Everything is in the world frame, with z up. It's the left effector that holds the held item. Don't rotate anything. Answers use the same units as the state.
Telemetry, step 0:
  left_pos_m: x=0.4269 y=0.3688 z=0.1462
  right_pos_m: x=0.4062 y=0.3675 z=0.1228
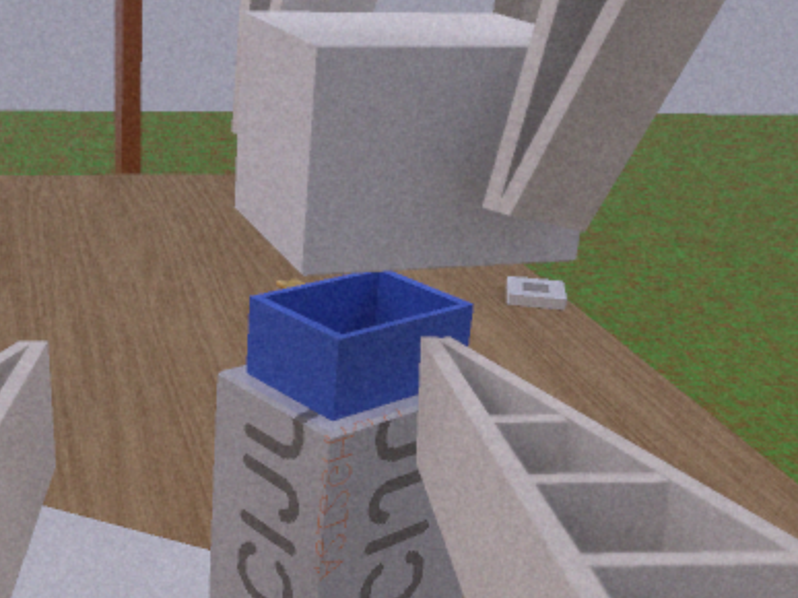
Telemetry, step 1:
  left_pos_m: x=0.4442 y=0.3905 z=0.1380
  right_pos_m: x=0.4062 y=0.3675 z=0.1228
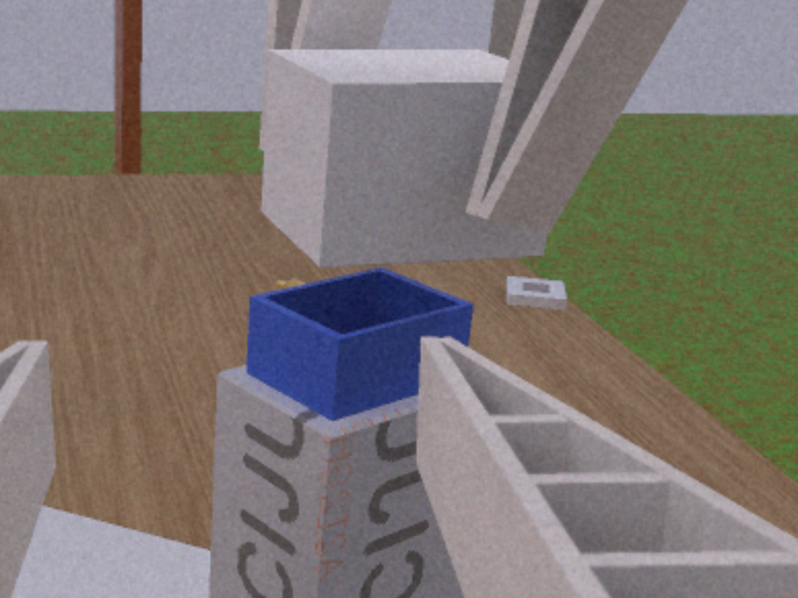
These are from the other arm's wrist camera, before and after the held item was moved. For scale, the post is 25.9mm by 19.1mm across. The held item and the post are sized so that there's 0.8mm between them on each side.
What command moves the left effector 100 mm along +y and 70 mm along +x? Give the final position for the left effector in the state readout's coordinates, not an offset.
x=0.5142 y=0.4905 z=0.1380

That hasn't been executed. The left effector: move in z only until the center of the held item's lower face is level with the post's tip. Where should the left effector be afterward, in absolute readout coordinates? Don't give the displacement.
x=0.4442 y=0.3905 z=0.1283

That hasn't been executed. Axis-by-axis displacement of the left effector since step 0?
x=0.0173 y=0.0217 z=-0.0082
